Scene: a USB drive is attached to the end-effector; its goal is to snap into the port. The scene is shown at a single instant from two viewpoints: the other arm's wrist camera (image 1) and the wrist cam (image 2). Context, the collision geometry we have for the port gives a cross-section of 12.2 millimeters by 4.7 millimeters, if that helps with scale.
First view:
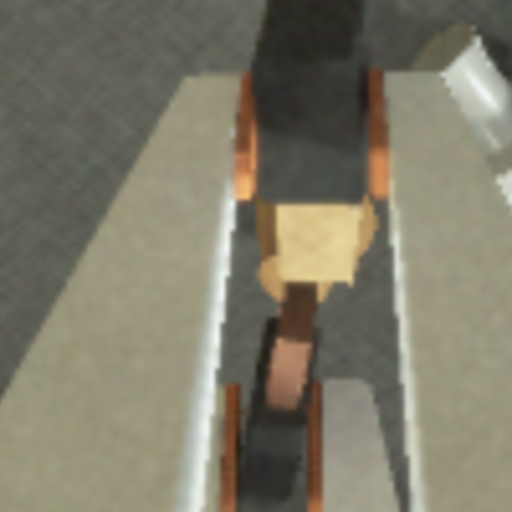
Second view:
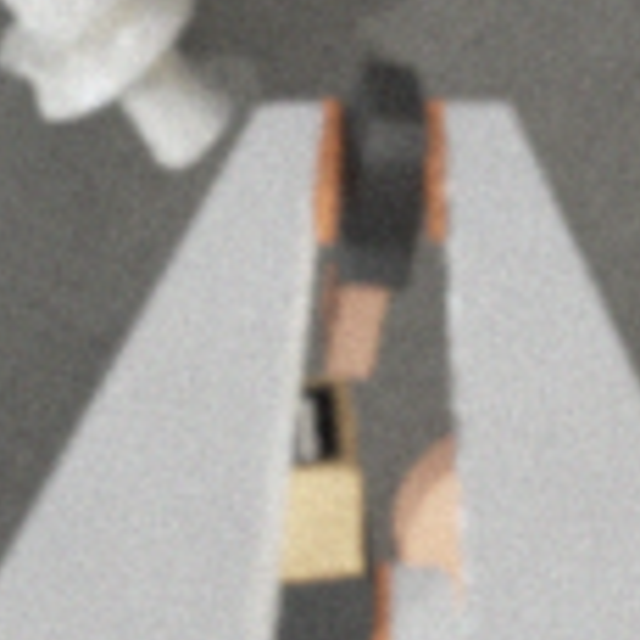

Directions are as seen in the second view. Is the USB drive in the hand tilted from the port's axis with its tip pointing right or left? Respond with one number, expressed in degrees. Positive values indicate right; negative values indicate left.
-11

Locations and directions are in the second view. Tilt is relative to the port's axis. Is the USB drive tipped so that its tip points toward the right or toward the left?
Its tip points toward the left.

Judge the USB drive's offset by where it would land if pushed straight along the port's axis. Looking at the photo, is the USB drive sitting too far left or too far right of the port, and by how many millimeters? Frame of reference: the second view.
Too far right, 3.4 mm

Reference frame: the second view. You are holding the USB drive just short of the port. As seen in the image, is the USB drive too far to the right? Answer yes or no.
Yes

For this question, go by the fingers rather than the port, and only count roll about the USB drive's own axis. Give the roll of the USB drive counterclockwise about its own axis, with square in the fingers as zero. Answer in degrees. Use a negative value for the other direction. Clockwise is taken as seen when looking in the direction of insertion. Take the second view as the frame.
7

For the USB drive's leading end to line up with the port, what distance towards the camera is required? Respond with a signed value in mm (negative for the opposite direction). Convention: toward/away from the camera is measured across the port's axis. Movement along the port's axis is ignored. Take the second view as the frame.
-1.1
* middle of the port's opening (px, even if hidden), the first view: x=323, y=235
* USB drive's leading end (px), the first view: x=299, y=305
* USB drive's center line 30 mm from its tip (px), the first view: x=266, y=461
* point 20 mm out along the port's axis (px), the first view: x=329, y=351
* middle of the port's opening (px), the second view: x=314, y=422
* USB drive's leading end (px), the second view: x=343, y=342
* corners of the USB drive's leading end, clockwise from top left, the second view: x=320, y=307, x=359, y=311, x=368, y=379, x=326, y=375
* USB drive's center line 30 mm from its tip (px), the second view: x=395, y=91
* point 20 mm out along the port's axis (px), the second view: x=310, y=263
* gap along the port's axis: 10.8 mm
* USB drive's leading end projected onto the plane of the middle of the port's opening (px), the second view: x=345, y=427
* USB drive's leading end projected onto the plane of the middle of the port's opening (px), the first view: x=295, y=241

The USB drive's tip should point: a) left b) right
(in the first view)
a

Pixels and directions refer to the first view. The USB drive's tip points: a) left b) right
b
